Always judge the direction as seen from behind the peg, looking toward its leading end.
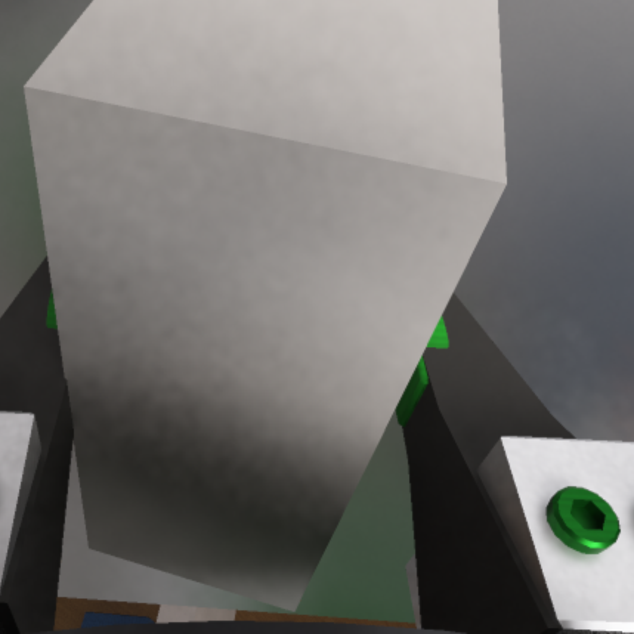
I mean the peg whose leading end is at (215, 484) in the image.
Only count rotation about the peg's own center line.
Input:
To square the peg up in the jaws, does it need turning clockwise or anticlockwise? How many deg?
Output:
14° anticlockwise
